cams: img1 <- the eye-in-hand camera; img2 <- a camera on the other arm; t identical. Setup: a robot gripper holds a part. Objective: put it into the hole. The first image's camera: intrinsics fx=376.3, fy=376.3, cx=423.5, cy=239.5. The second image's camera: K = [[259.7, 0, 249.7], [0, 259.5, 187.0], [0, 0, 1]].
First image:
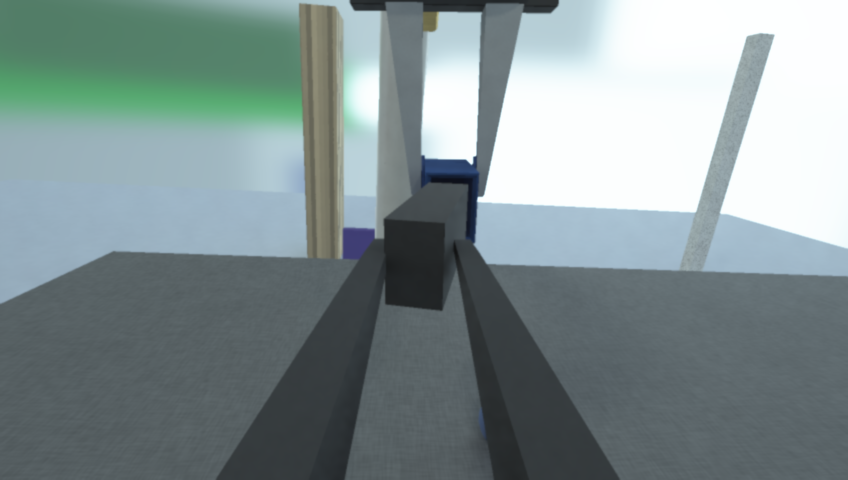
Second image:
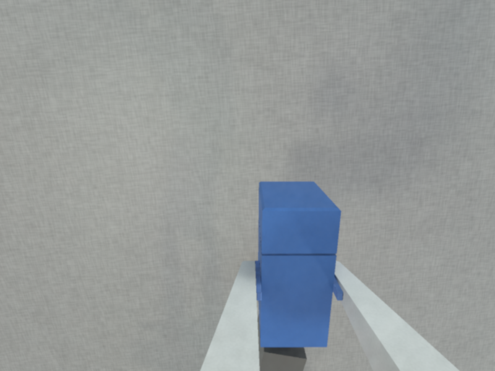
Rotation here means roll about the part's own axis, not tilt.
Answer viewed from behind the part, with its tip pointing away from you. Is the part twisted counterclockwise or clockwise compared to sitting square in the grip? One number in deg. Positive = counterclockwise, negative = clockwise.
0
